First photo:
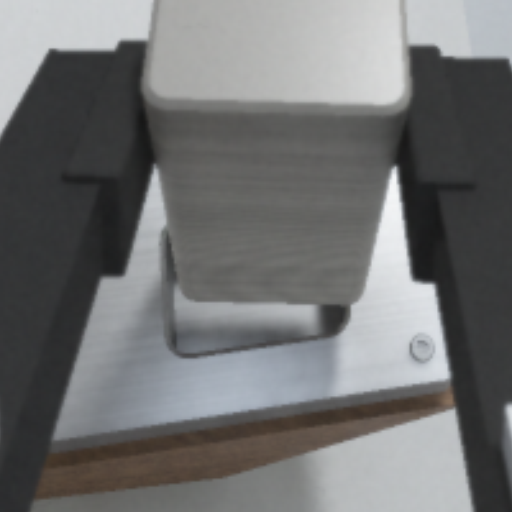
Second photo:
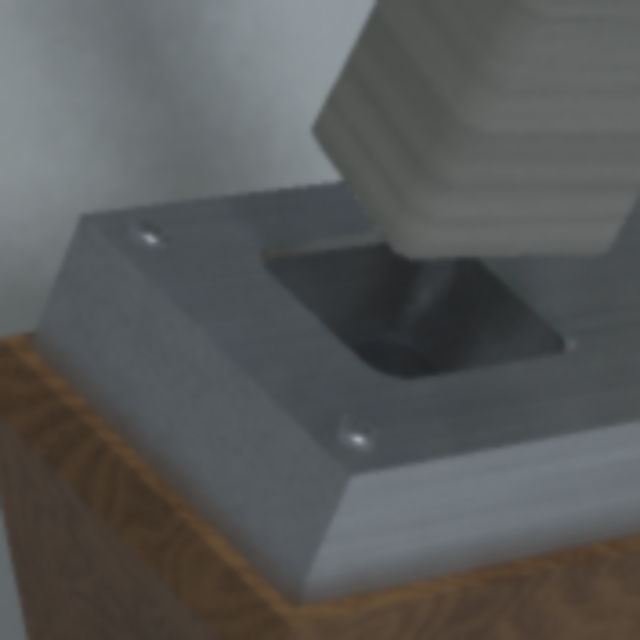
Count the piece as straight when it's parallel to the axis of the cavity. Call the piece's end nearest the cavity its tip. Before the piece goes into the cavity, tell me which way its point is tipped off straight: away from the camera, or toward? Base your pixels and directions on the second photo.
Away
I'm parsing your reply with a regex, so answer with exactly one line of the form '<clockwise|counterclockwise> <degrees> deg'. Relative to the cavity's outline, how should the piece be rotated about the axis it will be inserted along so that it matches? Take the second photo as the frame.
counterclockwise 9 deg
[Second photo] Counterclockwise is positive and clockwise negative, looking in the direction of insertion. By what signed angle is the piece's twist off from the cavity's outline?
-9°
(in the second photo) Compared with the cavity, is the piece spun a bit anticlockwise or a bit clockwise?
clockwise
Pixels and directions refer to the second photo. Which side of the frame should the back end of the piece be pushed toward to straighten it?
Left
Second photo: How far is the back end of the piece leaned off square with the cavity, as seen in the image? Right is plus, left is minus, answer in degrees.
4°
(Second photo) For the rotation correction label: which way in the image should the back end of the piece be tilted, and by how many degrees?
Left, 4°
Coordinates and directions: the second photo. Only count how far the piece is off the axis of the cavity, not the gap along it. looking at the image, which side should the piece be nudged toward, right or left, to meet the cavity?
right
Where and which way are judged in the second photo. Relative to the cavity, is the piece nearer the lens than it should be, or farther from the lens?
Nearer
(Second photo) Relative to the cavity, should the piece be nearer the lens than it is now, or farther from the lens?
Farther
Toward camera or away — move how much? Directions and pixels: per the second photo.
4.5 mm away from the camera.
